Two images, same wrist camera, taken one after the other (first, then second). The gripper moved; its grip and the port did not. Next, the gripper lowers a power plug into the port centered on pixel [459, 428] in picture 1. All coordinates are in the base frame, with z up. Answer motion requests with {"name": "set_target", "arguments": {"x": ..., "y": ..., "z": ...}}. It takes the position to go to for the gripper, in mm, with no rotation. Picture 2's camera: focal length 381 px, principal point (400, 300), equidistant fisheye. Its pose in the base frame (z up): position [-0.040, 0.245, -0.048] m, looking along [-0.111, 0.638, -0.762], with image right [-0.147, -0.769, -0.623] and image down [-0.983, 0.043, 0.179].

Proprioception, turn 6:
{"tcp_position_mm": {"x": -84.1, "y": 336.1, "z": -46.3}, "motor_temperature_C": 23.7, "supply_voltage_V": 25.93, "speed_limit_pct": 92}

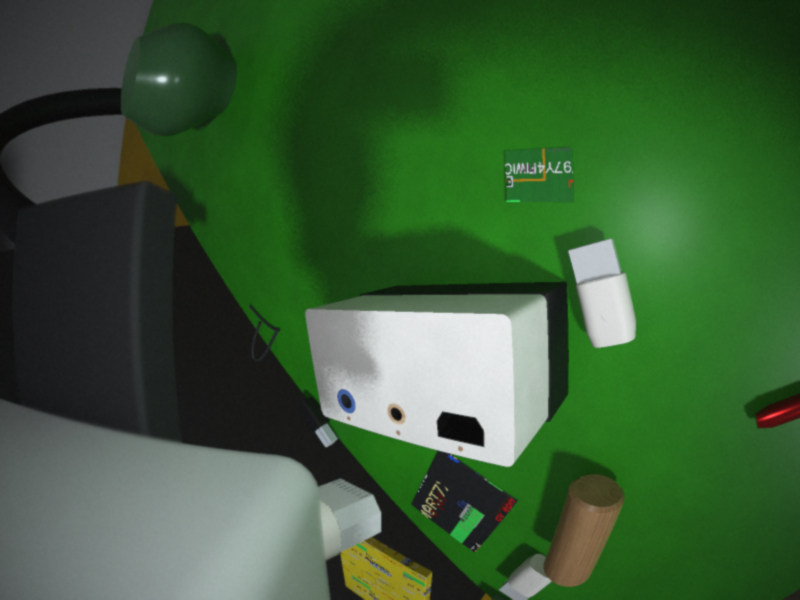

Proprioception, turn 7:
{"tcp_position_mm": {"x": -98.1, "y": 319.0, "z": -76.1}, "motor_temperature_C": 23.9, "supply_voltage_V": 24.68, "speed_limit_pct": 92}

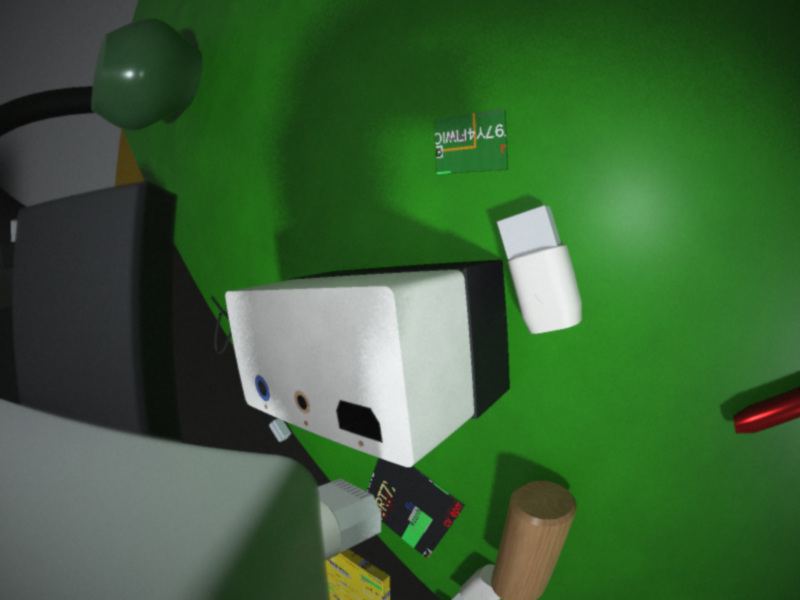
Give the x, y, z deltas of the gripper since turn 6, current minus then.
{"x": -14.0, "y": -17.1, "z": -29.8}
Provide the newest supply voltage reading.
24.68 V
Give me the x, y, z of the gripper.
{"x": -98.1, "y": 319.0, "z": -76.1}
